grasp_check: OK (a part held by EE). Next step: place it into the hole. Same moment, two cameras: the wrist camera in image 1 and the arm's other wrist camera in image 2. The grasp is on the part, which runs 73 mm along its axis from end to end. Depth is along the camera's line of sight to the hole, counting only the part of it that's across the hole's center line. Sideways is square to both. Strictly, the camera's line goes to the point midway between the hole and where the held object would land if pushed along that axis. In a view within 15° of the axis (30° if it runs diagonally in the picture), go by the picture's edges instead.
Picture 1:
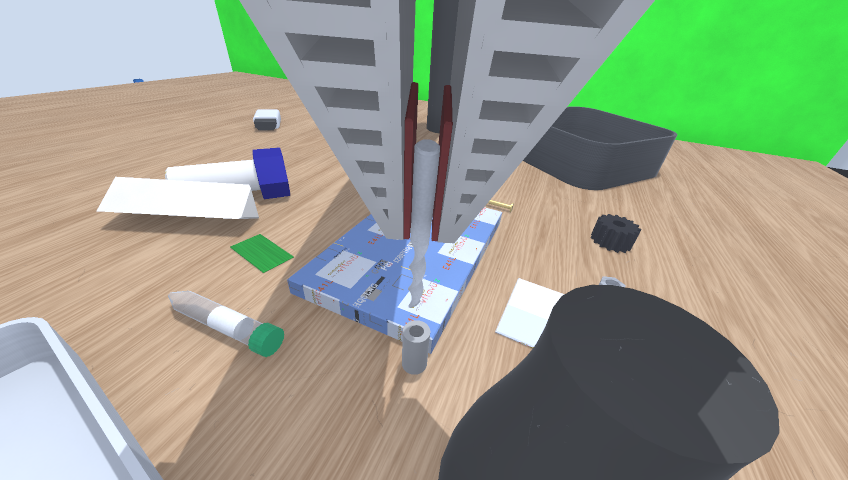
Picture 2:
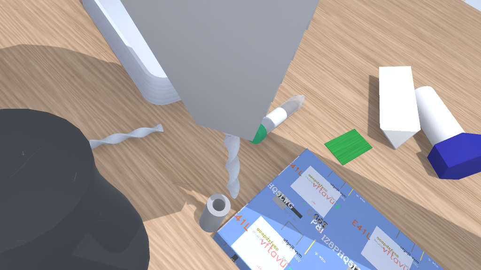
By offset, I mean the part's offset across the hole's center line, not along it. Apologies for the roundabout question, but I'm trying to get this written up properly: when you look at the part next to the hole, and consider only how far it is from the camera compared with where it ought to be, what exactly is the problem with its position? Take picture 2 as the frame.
It's too far from the camera
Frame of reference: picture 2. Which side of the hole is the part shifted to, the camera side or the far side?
The far side, 1.9 mm.
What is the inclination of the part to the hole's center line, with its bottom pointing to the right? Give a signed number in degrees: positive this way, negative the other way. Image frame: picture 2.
16
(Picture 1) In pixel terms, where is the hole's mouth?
[416, 331]
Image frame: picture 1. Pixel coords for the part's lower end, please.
[414, 303]
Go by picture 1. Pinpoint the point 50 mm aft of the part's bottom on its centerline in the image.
[421, 217]
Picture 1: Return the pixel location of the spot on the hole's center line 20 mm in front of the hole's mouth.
[418, 296]
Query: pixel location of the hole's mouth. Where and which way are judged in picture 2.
[218, 204]
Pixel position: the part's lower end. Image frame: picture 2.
[233, 193]
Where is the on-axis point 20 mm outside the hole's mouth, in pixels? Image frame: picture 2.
[229, 185]
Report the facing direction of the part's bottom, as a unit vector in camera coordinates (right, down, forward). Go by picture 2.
[-0.01, 0.68, 0.73]
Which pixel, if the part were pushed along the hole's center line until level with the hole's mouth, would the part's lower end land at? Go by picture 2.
[226, 204]
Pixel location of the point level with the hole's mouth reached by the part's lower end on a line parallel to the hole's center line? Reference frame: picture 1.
[413, 324]
